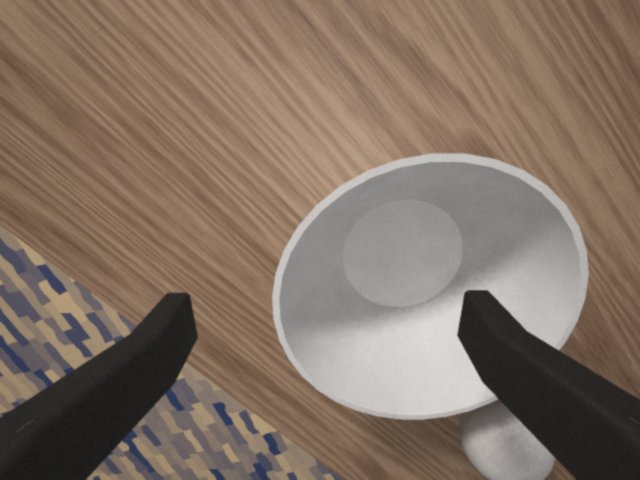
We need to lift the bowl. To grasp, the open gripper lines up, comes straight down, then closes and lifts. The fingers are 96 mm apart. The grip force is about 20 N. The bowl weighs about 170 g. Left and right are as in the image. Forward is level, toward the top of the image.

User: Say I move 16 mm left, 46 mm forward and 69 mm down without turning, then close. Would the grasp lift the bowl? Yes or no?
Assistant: No
